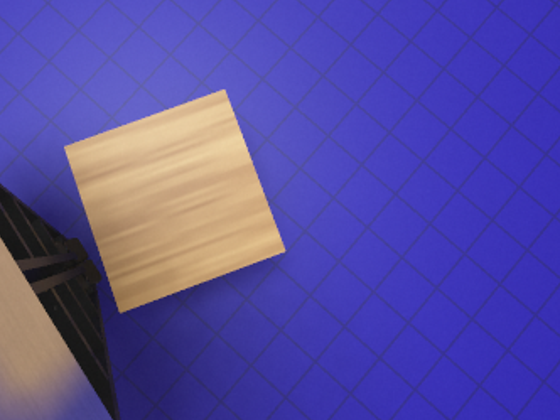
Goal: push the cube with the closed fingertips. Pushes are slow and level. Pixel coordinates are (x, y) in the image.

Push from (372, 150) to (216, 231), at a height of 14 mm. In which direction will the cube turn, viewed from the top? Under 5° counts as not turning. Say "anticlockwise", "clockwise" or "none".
clockwise
